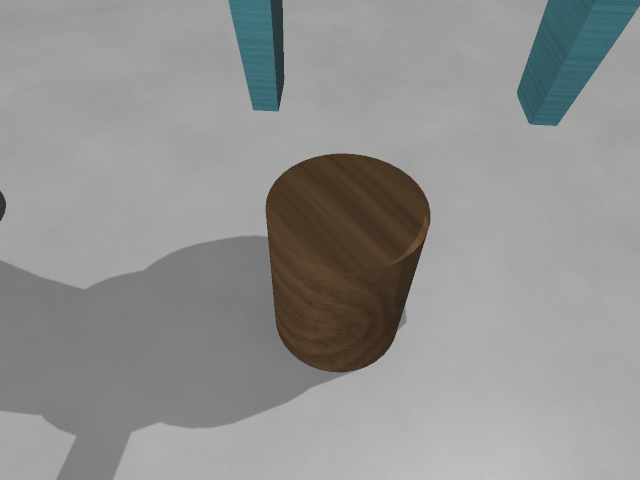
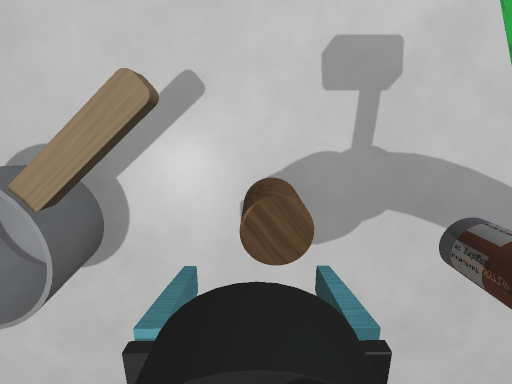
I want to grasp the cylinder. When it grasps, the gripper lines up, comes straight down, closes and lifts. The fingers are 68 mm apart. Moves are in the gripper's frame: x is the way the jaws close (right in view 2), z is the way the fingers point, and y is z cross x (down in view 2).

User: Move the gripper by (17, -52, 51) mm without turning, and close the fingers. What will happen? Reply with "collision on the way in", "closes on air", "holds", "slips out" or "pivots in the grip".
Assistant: slips out
